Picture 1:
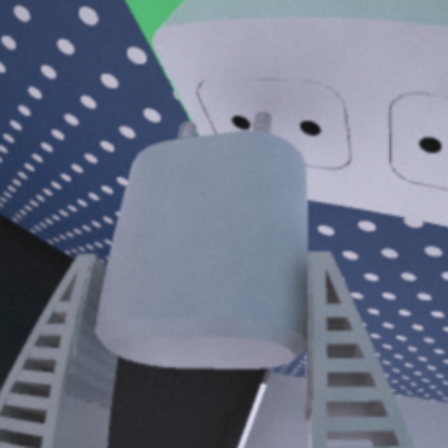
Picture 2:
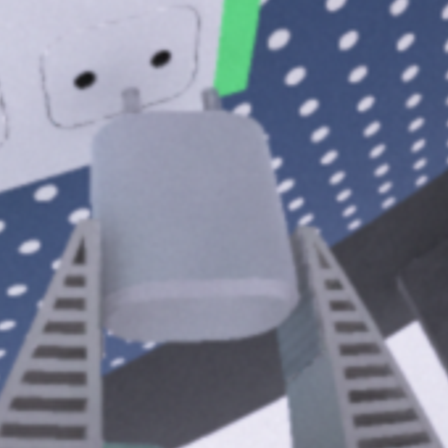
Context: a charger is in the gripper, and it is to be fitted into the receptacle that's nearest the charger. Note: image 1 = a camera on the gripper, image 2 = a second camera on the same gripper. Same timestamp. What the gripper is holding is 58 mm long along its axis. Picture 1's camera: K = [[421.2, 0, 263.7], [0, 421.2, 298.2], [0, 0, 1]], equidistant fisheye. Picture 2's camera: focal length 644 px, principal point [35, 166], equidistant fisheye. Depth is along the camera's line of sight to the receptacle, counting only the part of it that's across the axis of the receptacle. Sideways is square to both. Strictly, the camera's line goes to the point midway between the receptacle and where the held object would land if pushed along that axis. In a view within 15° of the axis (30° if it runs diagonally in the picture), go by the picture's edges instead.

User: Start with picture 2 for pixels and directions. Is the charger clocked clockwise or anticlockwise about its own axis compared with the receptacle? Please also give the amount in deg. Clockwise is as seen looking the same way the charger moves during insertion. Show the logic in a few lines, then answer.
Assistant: Across its tip, its midline runs from [121, 91] to [217, 91]
Matched to the receptacle, that would run from [121, 94] to [218, 89]
So it's rolled about 4° clockwise
Answer: Clockwise, 4 degrees
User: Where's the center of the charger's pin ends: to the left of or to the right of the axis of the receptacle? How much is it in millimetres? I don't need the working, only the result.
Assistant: Right, 7.0 mm
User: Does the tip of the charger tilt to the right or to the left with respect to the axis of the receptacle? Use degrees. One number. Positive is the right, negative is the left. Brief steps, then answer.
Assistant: Tip at [170, 91]
50 mm back along its center line: [195, 282]
If it were straight, that would be at [268, 267]
The difference has a component of 71.8 px to the left
At about 5.12 px/mm, that's 71.8 / 5.12 = 14.0 mm
Its back end leans asin(14.0 / 50) = 16° that way, so its tip points to the right
Answer: 16
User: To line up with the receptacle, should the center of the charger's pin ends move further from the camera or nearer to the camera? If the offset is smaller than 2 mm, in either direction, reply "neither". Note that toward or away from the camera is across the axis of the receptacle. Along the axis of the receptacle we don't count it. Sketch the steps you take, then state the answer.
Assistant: Picture 2: tip at [170, 91], receptacle at [123, 69]
Picture 1: tip at [225, 121], receptacle at [274, 125]
Let g be the gap along the axis, d the offset away from picture 2's camera, and s the offset to the right in picture 2
s ≈ 7.0 mm
In picture 2 it looks 10.0 mm out along the axis: 0.75 g + 0.66 d - 0.02 s = 10.0
In picture 1 it looks 4.0 mm out along the axis: 0.77 g - 0.4 d + 0.5 s = 4.0
Solving: g = 5.4 mm, d = 9.2 mm
Answer: Nearer
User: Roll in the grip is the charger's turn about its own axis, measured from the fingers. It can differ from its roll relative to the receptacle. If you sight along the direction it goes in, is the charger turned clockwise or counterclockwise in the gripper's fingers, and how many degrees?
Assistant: Counterclockwise, 6 degrees
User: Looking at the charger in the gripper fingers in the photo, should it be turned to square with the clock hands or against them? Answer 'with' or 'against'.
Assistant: with
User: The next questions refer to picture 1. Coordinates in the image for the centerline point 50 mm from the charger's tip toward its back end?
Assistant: [200, 312]
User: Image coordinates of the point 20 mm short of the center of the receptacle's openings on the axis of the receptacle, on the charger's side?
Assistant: [246, 185]
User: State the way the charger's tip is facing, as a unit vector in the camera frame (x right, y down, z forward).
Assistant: [0.04, -0.92, 0.39]
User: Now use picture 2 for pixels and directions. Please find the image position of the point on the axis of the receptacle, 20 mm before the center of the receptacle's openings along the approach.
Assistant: [157, 131]
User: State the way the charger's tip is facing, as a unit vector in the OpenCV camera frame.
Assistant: [0.03, -0.80, 0.60]
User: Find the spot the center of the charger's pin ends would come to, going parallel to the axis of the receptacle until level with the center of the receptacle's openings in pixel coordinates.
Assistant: [161, 76]
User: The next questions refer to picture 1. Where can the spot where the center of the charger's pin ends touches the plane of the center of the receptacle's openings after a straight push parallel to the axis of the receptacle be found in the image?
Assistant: [233, 106]
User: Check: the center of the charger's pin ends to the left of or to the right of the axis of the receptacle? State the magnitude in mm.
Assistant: Left, 11.4 mm
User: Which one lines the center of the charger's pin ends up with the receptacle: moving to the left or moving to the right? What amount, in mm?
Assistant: Right, 11.4 mm
